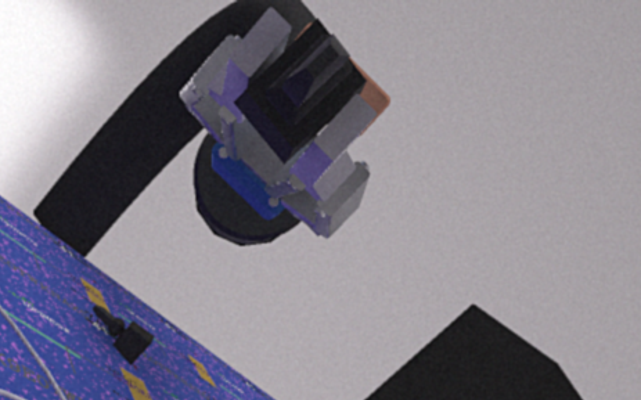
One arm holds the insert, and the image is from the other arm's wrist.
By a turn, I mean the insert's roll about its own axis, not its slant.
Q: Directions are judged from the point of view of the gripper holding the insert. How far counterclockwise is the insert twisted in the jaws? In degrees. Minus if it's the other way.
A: 5
